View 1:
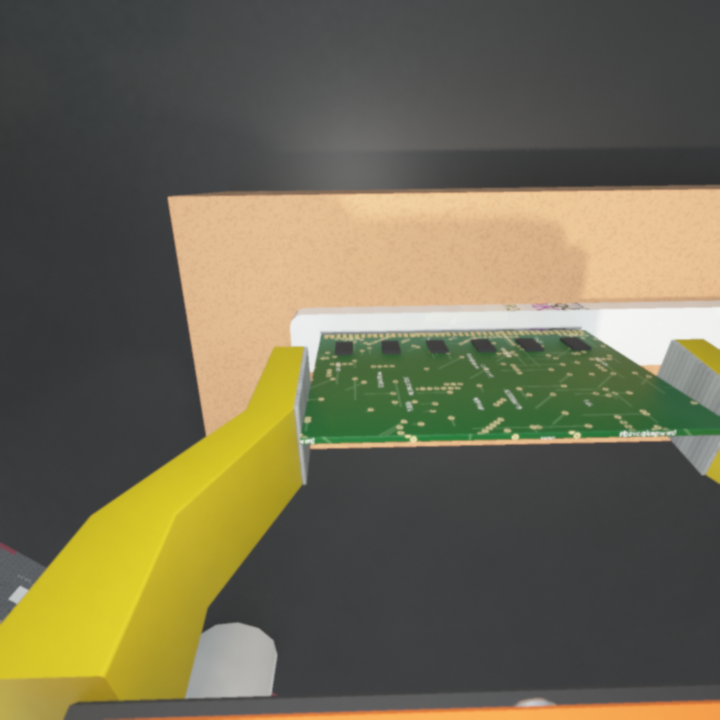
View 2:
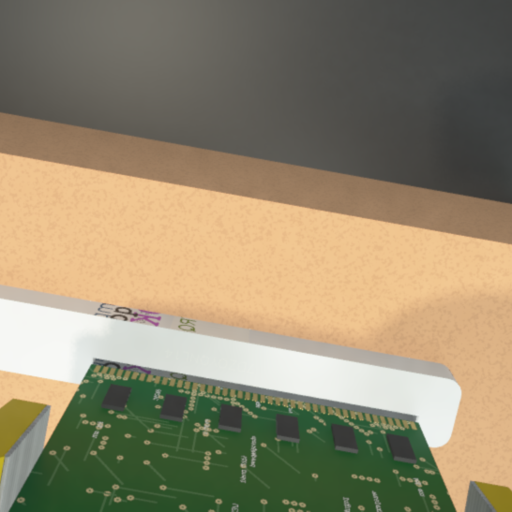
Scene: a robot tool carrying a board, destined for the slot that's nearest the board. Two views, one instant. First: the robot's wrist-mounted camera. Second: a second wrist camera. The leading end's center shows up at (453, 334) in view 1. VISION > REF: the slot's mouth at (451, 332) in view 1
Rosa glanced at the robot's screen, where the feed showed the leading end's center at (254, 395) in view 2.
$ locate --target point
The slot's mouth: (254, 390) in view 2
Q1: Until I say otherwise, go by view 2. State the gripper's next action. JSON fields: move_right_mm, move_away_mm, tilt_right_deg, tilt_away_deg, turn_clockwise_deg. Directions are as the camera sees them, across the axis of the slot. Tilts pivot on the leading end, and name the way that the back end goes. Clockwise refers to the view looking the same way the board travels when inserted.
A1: {"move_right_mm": 0.0, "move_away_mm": -0.1, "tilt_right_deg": 0, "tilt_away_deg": 0, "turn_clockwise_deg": 0}

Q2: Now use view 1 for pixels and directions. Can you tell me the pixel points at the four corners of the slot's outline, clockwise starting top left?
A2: (325, 332), (577, 327), (576, 333), (326, 337)

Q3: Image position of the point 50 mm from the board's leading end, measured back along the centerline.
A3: (498, 403)

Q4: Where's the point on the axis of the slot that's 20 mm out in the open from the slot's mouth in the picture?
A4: (465, 353)

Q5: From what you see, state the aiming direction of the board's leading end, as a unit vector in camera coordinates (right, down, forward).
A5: [-0.02, -0.37, 0.93]

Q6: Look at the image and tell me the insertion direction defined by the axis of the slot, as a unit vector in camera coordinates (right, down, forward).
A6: [-0.02, -0.37, 0.93]

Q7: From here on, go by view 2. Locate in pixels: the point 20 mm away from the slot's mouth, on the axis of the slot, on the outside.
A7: (253, 433)

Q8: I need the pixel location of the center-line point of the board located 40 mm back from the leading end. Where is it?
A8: (251, 496)

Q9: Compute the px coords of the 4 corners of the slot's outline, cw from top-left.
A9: (99, 359), (411, 415), (409, 422), (98, 366)

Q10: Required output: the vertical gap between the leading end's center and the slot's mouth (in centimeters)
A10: 0.23 cm

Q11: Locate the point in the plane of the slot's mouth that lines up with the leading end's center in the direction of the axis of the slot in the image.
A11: (254, 391)

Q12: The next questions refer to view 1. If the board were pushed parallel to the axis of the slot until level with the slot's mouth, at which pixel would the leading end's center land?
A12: (451, 332)

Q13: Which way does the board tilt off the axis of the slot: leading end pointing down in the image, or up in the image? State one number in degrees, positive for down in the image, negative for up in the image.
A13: 0
